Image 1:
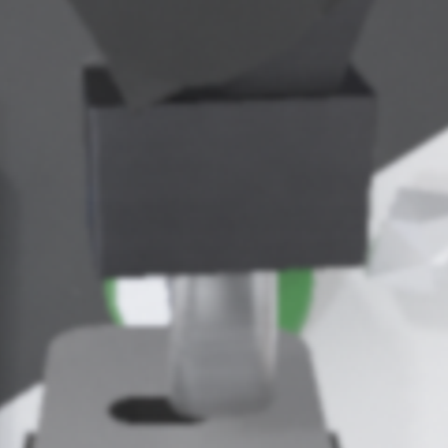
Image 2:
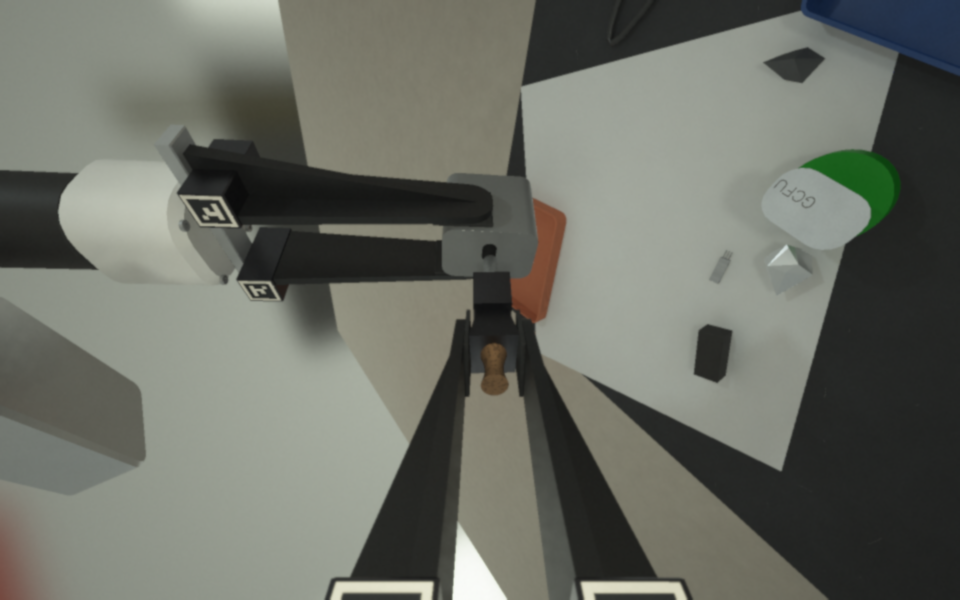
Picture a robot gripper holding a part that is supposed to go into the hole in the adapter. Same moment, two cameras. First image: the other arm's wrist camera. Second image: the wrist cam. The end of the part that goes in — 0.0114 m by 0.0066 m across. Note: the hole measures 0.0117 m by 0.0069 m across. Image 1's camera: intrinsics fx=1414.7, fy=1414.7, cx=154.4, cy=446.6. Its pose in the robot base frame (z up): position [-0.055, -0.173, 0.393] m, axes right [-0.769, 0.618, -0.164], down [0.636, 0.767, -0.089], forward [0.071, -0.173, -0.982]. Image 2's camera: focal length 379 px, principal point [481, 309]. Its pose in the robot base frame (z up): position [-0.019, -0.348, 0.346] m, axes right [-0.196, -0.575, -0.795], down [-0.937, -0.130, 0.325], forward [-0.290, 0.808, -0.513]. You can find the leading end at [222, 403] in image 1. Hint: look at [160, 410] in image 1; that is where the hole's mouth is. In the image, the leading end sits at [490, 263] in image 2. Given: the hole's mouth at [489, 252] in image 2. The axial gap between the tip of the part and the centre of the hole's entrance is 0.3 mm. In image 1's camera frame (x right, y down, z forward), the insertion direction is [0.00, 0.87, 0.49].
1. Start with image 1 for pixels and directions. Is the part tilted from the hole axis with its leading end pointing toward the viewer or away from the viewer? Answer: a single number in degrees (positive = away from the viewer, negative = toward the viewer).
0

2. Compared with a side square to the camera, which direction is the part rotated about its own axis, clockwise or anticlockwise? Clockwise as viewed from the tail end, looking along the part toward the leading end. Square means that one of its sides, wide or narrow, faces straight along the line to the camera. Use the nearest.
Anticlockwise

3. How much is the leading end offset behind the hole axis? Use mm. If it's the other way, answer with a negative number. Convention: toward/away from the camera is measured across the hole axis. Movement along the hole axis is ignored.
1

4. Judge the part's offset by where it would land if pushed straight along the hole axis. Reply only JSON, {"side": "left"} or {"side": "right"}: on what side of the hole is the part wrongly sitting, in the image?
{"side": "right"}

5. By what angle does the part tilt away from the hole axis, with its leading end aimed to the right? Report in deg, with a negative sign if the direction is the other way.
1

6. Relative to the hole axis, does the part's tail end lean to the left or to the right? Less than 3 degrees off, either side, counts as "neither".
neither
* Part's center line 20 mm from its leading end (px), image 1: [222, 229]
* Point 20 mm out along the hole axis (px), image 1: [160, 236]
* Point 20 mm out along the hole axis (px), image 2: [489, 285]
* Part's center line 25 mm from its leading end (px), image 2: [491, 303]
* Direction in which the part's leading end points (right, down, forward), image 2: [-0.01, -0.80, 0.60]
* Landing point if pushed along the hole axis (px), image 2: [490, 262]
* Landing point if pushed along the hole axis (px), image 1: [222, 405]
